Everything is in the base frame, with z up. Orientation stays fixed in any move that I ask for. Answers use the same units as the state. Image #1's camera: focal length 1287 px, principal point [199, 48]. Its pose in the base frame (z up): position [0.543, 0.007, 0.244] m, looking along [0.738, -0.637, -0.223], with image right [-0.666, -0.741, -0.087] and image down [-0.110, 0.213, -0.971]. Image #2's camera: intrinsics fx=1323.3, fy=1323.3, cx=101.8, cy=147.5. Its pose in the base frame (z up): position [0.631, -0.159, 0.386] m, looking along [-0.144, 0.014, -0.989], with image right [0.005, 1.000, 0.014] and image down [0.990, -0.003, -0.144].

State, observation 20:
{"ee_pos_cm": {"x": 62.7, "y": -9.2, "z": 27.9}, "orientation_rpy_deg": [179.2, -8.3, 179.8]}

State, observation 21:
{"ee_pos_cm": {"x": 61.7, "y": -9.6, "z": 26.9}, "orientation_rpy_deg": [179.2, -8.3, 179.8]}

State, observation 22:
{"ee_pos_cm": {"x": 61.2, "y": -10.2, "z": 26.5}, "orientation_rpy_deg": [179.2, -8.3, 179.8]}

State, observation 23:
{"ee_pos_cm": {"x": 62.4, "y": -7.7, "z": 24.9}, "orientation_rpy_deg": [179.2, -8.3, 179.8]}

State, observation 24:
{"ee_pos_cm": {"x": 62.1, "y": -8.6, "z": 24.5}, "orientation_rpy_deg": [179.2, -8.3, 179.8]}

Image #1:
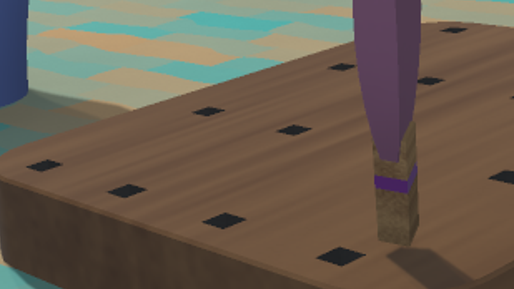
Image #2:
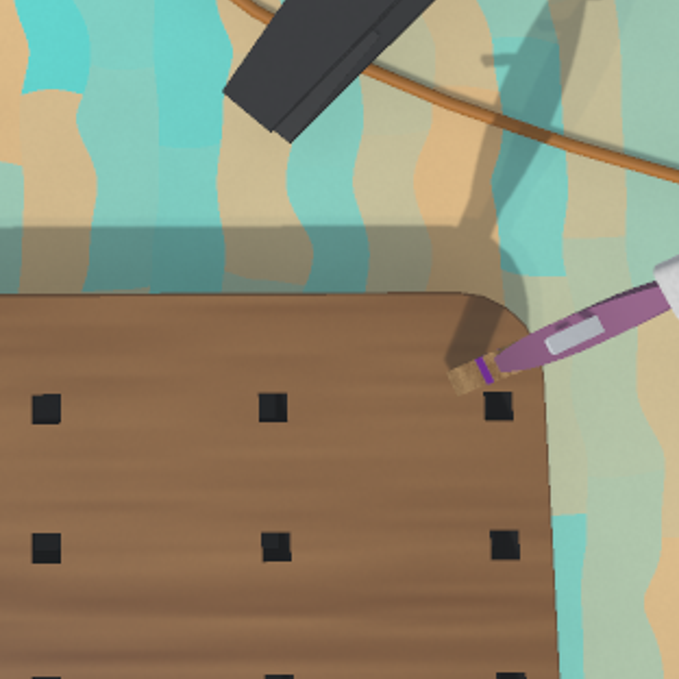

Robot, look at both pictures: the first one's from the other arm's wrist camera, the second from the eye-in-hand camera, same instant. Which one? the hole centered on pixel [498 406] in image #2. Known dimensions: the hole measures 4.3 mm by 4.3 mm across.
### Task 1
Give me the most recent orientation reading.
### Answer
[179.2, -8.3, 179.8]
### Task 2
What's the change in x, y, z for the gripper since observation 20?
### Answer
{"x": -0.6, "y": 0.6, "z": -3.4}
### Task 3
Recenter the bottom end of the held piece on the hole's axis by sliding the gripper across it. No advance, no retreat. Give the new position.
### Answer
{"x": 62.5, "y": -8.0, "z": 24.5}
